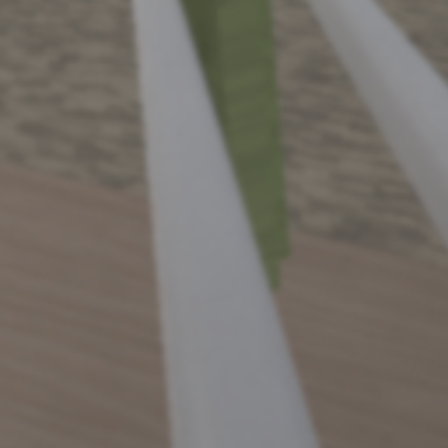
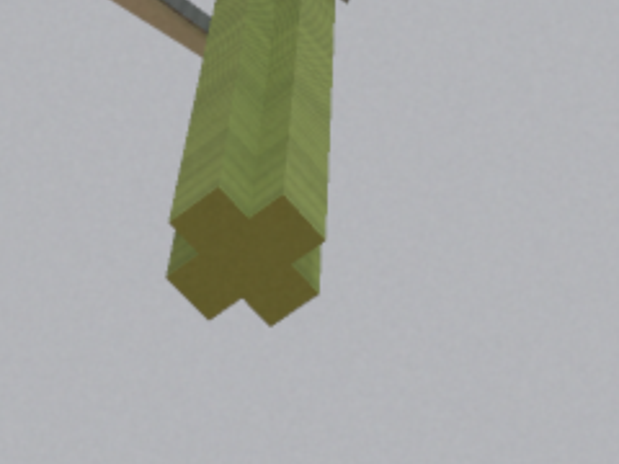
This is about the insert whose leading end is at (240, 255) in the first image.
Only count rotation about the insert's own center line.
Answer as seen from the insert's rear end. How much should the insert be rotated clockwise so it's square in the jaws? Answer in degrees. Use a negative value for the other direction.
+14.6

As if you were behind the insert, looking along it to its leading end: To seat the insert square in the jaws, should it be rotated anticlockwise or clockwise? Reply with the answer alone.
clockwise
